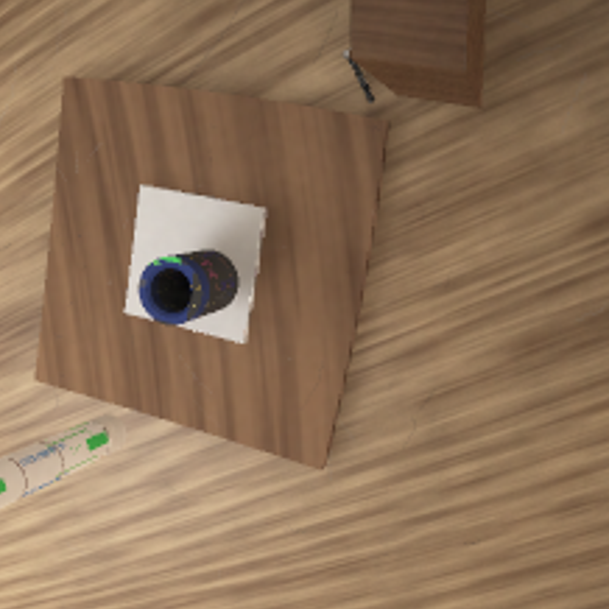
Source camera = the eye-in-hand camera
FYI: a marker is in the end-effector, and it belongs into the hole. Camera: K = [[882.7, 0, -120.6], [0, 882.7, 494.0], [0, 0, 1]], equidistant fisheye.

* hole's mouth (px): (169, 291)
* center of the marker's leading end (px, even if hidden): (110, 432)
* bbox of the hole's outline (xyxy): [149, 268, 190, 313]
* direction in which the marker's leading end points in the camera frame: [0.64, -0.25, 0.73]
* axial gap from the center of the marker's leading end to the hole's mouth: 43.0 mm
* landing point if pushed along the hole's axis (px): (164, 403)

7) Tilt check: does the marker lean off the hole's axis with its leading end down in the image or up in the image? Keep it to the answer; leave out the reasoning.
down

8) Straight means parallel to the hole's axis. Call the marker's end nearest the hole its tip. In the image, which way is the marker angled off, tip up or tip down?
Tip down

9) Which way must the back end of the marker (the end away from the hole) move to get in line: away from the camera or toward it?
Away from the camera

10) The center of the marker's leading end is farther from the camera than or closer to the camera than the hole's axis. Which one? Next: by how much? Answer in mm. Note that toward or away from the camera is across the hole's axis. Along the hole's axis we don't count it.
18.3 mm farther

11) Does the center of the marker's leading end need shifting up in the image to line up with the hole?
yes

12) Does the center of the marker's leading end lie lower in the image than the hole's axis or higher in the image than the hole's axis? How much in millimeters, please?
34.7 mm lower
